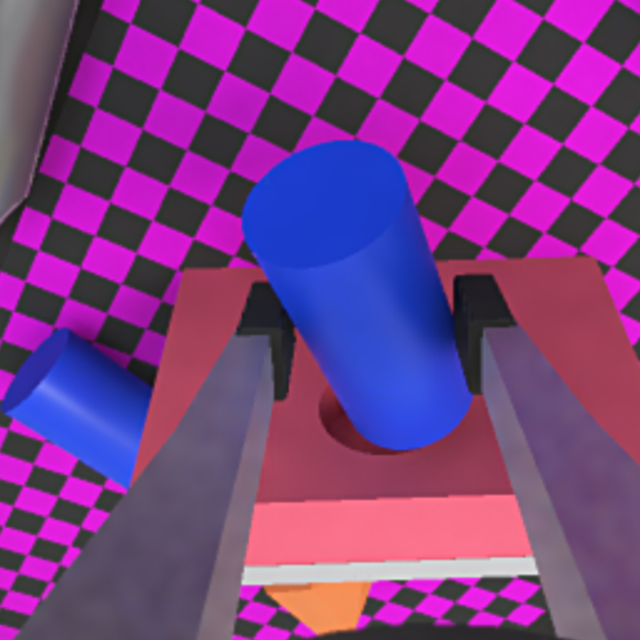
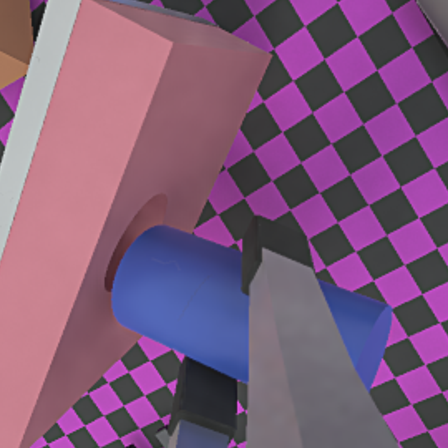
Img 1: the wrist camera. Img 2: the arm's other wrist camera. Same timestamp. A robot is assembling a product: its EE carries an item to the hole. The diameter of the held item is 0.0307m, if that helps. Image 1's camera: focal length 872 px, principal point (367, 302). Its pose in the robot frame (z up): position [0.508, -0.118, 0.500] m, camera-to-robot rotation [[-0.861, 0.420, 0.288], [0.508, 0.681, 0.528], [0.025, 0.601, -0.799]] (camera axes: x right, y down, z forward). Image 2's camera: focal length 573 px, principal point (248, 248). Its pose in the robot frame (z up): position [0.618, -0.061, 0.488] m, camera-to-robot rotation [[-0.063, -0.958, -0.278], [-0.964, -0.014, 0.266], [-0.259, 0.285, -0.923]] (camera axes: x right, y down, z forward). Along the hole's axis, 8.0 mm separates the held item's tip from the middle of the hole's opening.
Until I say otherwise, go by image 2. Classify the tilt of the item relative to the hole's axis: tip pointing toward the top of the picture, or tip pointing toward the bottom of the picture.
Down
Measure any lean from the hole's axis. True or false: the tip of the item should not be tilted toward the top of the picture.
False
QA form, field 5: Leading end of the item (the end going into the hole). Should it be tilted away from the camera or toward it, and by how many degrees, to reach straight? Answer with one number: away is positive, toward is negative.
-20°
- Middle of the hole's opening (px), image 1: (384, 406)
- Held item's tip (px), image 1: (409, 390)
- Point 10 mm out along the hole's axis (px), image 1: (383, 375)
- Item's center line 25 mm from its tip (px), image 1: (381, 329)
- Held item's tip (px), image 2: (149, 276)
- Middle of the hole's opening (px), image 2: (137, 242)
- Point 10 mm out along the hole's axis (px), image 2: (167, 259)
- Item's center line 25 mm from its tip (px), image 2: (224, 307)
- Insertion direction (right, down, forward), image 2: [-0.87, -0.48, 0.10]
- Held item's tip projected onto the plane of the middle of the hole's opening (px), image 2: (125, 263)
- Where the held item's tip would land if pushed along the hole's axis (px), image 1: (409, 415)
